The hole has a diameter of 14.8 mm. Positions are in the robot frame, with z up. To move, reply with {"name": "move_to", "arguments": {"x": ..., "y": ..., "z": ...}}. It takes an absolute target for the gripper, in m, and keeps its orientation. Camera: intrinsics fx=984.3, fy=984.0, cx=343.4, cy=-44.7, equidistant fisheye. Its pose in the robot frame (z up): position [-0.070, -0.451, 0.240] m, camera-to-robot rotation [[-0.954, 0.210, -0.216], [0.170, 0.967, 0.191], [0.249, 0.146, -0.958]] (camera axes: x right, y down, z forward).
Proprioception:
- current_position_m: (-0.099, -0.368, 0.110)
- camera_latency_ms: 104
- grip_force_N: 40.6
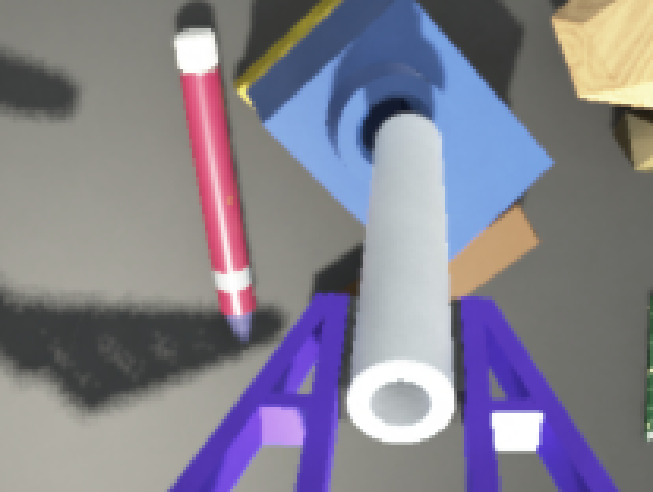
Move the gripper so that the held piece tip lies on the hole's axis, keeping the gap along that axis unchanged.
{"name": "move_to", "arguments": {"x": -0.098, "y": -0.370, "z": 0.110}}
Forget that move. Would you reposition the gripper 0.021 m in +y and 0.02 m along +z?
{"name": "move_to", "arguments": {"x": -0.099, "y": -0.347, "z": 0.130}}
